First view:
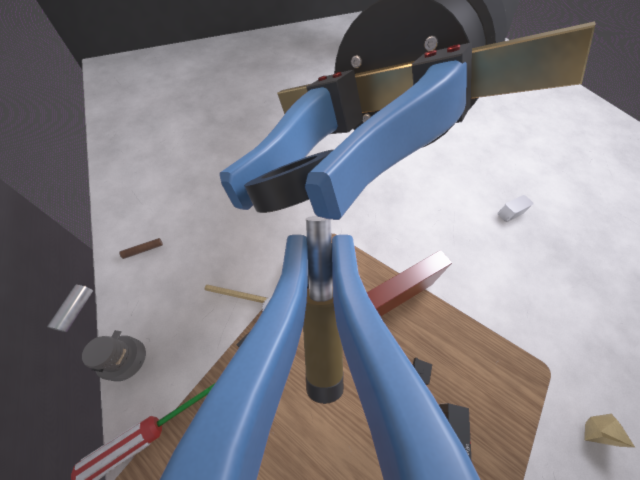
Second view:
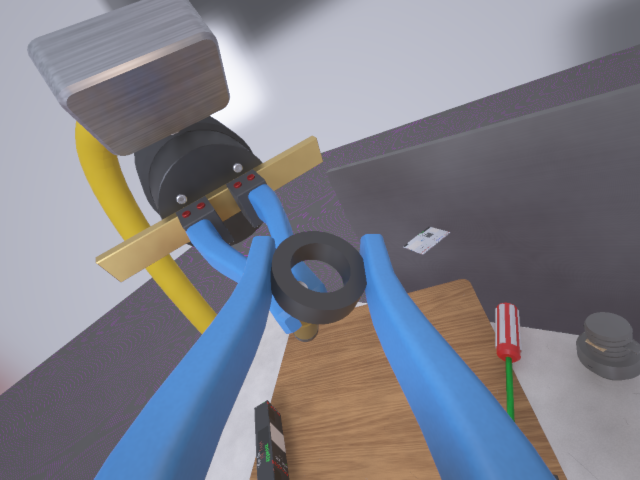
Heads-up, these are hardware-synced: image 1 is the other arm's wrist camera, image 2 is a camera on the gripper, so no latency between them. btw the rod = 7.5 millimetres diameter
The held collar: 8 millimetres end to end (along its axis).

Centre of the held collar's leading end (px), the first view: (299, 193)
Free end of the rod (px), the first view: (318, 218)
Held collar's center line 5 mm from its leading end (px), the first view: (293, 177)
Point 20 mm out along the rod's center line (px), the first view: (315, 147)
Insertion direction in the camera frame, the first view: [0.04, 0.96, 0.28]
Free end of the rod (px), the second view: (297, 291)
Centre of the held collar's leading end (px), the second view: (315, 282)
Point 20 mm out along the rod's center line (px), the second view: (291, 268)
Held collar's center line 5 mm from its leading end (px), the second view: (318, 272)
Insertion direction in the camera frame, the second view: [0.00, 0.47, 0.88]
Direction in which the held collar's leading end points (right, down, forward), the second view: [-0.19, 0.67, 0.72]
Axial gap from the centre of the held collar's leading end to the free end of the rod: 7.1 mm
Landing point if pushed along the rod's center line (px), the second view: (316, 289)
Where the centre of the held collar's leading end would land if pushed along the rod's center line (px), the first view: (300, 216)
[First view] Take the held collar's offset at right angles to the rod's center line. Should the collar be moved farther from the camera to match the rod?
No
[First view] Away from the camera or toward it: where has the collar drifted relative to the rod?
Away from it
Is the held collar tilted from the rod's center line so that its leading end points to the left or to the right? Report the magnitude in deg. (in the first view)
Right, 18.3 deg
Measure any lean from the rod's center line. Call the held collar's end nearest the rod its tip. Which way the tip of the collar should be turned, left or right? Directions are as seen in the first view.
It should be turned to the left.
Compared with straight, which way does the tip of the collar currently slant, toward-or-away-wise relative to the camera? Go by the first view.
Away from the camera
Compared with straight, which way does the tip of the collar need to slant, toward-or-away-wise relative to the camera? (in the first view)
Toward the camera
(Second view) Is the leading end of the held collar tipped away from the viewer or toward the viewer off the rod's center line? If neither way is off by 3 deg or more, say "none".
Toward
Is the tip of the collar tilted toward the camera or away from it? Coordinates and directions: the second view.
toward
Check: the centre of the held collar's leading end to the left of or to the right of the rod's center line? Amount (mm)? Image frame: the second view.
Right, 6.2 mm
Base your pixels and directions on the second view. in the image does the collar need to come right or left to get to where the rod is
left
